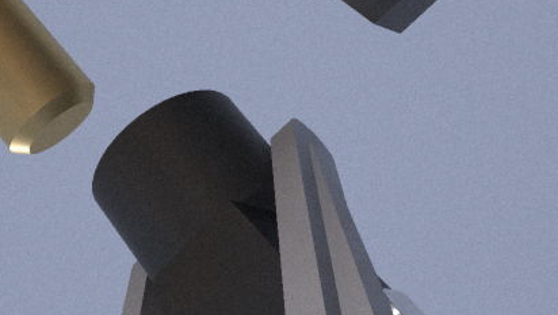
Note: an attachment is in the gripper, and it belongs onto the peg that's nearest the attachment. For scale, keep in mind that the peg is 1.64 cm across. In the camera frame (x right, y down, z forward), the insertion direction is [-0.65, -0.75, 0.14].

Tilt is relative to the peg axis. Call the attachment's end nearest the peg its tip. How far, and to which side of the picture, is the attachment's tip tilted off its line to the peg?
2.8° to the right
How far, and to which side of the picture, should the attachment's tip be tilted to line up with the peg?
2.8° to the left
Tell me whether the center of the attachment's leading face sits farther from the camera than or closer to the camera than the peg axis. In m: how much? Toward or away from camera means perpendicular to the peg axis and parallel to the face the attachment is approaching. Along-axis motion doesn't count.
0.000 m
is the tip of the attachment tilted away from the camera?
yes
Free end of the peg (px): [61, 127]
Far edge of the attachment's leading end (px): [187, 185]
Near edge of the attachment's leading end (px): [138, 114]
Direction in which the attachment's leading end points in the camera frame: [-0.56, -0.68, 0.47]
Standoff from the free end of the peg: 0.013 m
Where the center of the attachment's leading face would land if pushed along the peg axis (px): [110, 88]
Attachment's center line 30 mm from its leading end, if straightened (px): [292, 302]
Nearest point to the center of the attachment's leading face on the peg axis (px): [115, 193]
